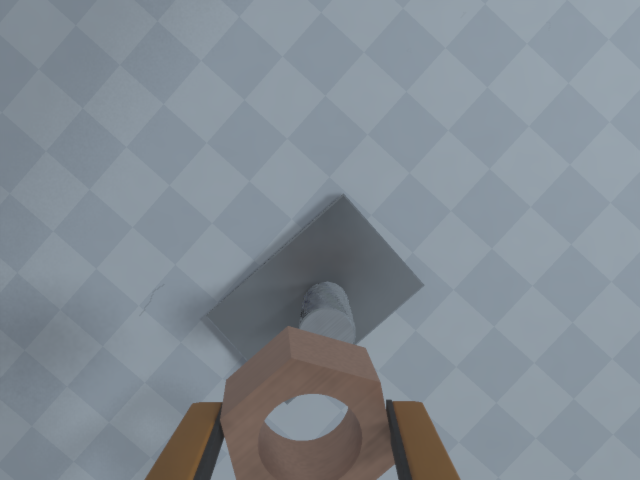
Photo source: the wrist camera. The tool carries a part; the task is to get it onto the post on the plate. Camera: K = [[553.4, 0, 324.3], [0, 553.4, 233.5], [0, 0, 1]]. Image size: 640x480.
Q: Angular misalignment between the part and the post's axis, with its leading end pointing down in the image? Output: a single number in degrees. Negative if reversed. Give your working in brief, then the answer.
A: Leading end at (304, 399)
10 mm back along its center line: (307, 423)
If it were straight, that would be at (302, 417)
The difference has a component of 6.0 px down in the image
At about 4.6 px/mm, that's 6.0 / 4.6 = 1.3 mm
Its back end leans asin(1.3 / 10) = 7° that way, so its leading end points up in the image
Answer: -7
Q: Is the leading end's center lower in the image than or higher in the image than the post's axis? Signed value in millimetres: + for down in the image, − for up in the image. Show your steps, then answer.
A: Leading end at (304, 399), post at (326, 336)
Gap along the axis ≈ 56.3 mm
Pushed straight on, it lands at (310, 335)
Its miss has a component of 0.9 px up in the image
Scale that way ≈ 2.98 px/mm
Offset = 0.9 / 2.98 = 0.3 mm
Answer: -0.3
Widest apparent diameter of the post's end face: 55 px
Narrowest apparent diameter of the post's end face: 53 px
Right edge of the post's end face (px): (353, 336)
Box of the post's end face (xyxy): [299, 309, 353, 363]
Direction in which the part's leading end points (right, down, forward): [-0.10, -0.21, 0.97]
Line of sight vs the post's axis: 15 degrees
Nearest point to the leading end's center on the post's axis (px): (327, 400)
